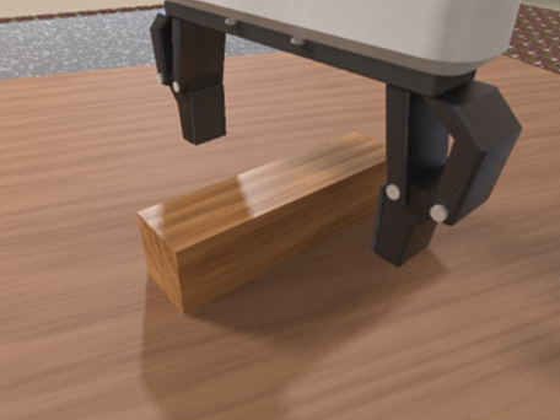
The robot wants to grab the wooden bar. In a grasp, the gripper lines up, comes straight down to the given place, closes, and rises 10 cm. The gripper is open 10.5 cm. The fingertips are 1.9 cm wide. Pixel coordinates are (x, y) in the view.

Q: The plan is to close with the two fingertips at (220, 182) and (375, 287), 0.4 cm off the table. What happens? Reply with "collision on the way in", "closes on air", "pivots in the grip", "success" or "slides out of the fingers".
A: success
